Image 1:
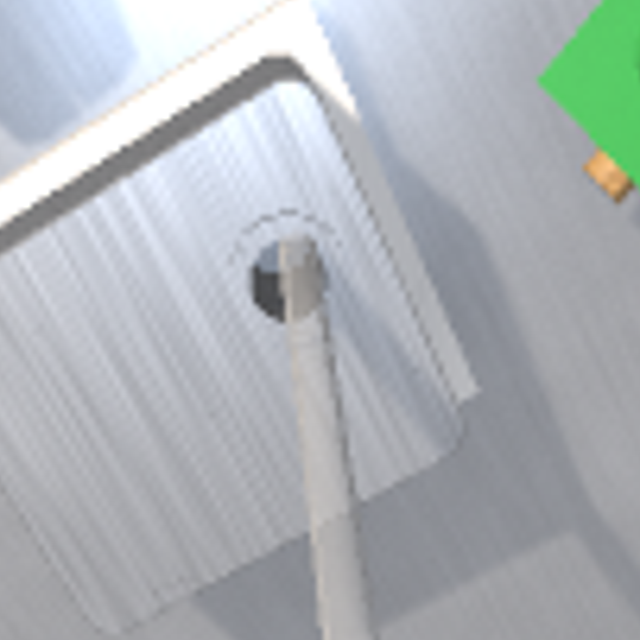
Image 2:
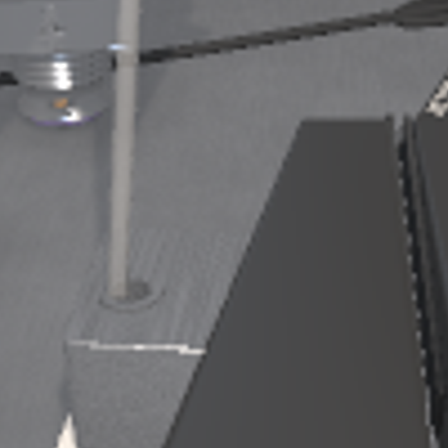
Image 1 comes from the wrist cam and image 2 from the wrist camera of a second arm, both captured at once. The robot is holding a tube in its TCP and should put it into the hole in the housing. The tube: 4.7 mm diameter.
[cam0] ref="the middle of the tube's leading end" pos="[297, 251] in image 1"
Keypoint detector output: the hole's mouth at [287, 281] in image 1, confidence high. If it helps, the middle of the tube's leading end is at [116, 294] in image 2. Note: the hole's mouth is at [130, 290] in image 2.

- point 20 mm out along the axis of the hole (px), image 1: [296, 317]
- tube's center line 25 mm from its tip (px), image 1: [309, 337]
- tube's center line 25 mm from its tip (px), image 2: [121, 195]
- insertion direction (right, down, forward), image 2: [0.02, 0.87, 0.49]
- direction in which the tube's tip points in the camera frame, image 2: [-0.08, 0.93, 0.35]
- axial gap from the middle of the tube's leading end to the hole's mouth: 0.6 mm
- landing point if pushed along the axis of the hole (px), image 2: [117, 296]
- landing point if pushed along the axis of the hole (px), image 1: [297, 250]
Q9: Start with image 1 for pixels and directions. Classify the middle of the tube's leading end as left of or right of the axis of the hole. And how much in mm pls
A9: 1.1 mm right
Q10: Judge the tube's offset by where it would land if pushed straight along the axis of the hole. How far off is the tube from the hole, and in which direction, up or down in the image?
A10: 3.5 mm up
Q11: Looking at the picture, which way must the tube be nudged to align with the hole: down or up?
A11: Down
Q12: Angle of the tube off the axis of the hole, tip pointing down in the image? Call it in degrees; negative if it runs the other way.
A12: -10
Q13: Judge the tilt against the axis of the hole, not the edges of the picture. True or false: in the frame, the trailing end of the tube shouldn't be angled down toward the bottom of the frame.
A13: True
